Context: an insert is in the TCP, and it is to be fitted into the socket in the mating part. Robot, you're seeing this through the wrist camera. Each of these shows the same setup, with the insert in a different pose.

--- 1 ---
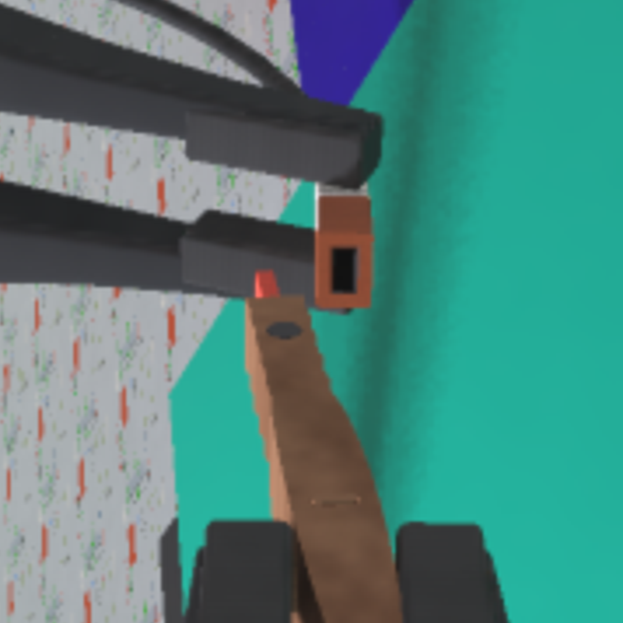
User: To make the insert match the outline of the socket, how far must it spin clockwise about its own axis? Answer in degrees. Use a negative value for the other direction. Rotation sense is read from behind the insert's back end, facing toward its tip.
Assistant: 0
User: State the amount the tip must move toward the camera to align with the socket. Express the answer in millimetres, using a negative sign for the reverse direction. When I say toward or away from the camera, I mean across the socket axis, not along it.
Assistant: -1
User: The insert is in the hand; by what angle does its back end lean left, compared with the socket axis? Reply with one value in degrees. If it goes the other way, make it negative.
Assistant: -8
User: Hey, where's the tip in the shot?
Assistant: [263, 289]
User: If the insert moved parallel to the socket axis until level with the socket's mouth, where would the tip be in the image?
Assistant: [264, 260]

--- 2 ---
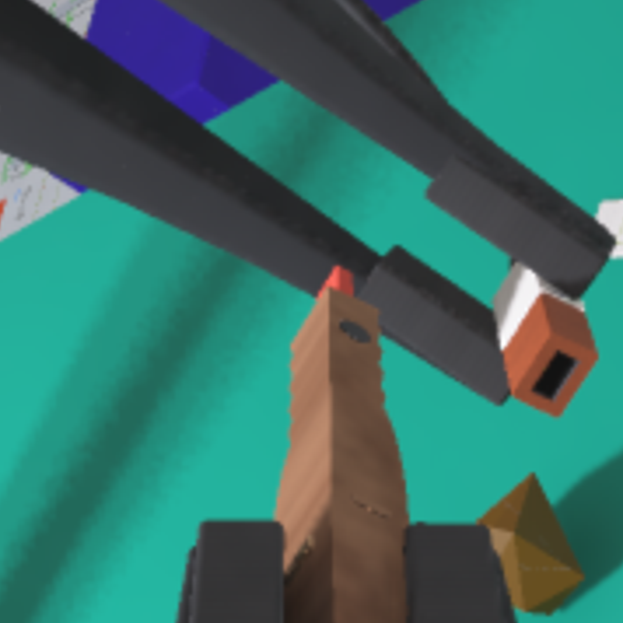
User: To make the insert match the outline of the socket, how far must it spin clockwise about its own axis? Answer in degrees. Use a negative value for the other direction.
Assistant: -1
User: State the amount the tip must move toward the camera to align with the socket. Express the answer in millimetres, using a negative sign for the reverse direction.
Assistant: -15
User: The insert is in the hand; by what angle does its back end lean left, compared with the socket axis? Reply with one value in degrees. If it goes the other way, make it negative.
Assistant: 1
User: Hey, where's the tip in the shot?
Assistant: [334, 285]
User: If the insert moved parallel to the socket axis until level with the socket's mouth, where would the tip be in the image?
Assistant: [333, 281]

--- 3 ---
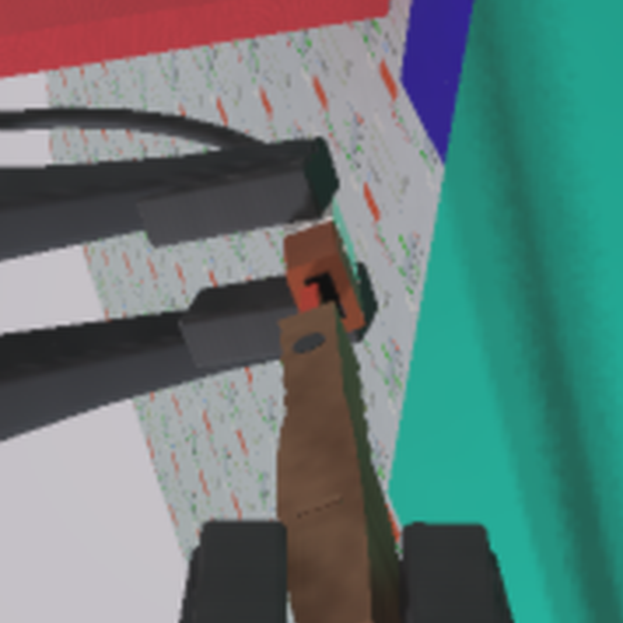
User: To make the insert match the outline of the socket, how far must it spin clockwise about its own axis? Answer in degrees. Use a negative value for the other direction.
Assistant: 1
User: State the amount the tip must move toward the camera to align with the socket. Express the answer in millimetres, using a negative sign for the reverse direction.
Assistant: 0
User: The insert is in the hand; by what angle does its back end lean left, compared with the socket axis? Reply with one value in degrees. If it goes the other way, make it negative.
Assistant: 0
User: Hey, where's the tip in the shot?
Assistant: [315, 303]
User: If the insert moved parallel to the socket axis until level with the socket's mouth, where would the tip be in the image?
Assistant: [315, 302]

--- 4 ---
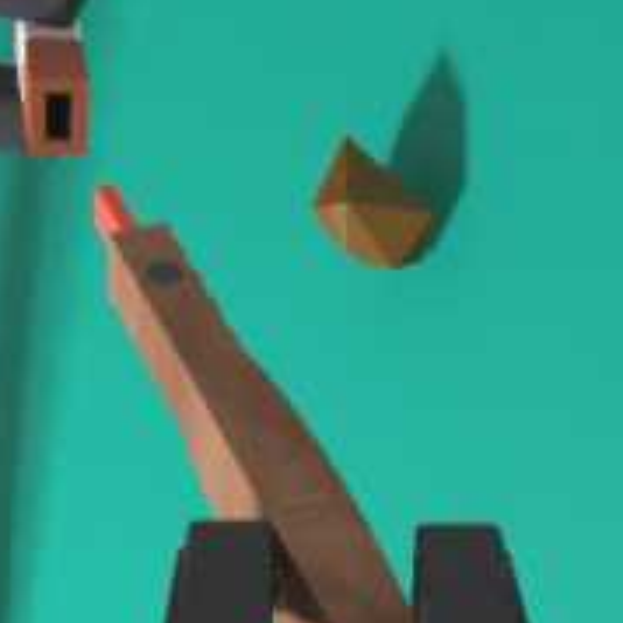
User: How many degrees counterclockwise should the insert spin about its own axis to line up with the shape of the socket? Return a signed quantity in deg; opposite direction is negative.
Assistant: -4
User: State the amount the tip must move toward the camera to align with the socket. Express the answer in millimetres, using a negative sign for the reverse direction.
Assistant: 3
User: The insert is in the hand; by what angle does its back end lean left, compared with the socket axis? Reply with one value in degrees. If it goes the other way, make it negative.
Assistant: -12
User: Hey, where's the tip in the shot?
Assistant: [104, 202]
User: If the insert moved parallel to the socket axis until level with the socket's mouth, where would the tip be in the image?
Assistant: [91, 141]

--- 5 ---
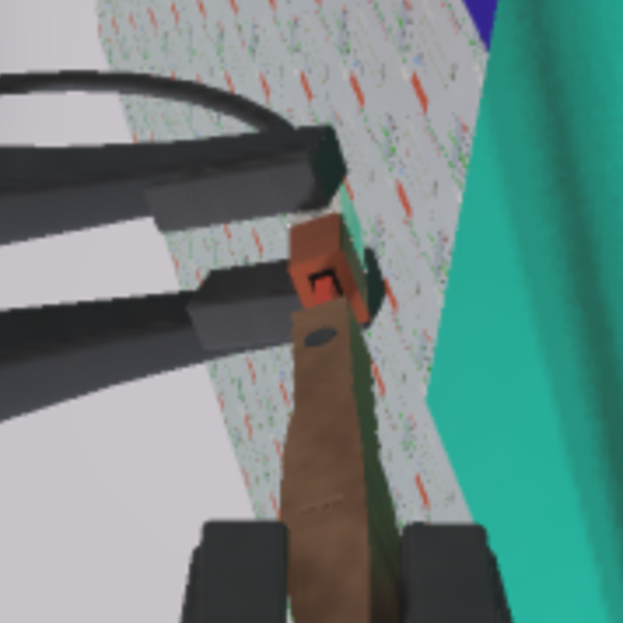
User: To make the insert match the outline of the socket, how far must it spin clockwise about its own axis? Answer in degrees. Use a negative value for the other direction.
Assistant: 0
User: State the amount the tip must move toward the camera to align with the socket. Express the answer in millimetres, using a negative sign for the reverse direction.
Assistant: 0
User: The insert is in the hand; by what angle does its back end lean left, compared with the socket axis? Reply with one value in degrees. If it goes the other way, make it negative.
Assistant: 0
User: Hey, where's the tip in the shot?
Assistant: [329, 295]
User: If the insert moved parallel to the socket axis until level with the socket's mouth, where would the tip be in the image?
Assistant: [329, 295]

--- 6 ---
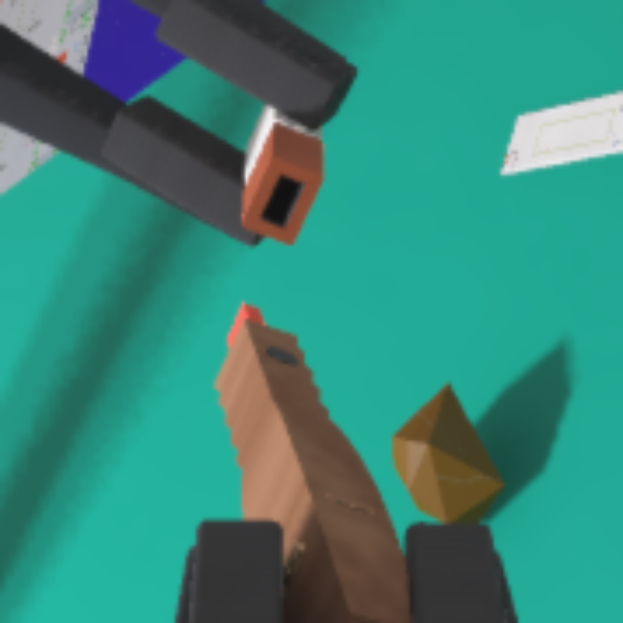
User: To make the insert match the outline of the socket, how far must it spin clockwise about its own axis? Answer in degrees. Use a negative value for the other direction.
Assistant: 0
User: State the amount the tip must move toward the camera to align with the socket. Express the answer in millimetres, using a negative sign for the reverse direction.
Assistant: 11
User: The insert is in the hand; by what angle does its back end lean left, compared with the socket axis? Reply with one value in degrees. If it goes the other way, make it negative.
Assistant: -9
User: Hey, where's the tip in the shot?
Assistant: [242, 323]
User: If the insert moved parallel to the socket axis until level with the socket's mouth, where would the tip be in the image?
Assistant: [244, 292]

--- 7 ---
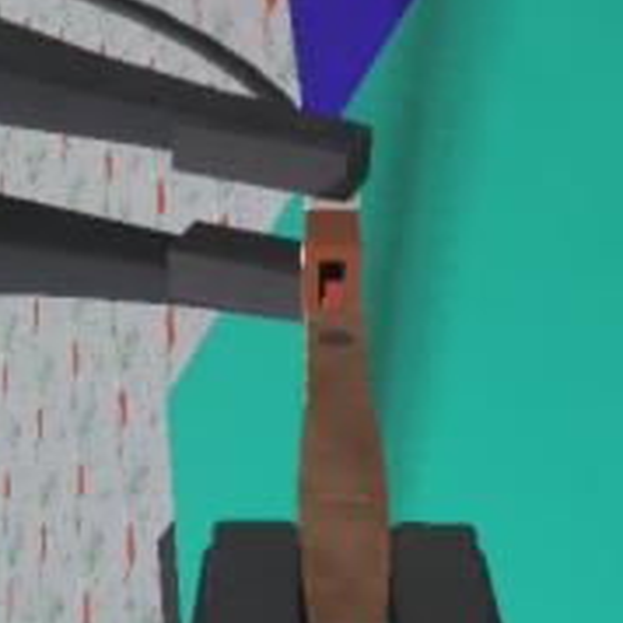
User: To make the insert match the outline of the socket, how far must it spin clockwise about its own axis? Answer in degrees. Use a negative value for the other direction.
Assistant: 0
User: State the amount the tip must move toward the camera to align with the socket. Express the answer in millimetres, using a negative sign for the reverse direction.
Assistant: 0
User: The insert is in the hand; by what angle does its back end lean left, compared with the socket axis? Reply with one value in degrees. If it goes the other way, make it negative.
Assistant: 0
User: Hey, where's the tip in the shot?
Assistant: [333, 301]
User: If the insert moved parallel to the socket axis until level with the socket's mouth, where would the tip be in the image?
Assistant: [332, 284]

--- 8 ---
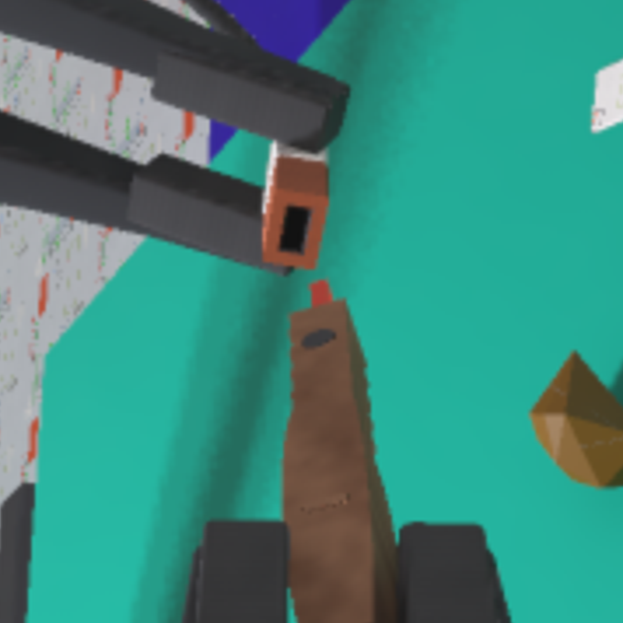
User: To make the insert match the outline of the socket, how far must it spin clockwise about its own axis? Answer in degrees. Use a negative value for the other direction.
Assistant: 28
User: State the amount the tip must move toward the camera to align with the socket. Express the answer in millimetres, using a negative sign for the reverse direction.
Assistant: 3
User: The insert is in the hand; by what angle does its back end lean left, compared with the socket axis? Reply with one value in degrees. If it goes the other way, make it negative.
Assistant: -1
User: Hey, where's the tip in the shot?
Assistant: [324, 298]
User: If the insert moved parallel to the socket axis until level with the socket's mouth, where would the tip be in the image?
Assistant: [323, 255]
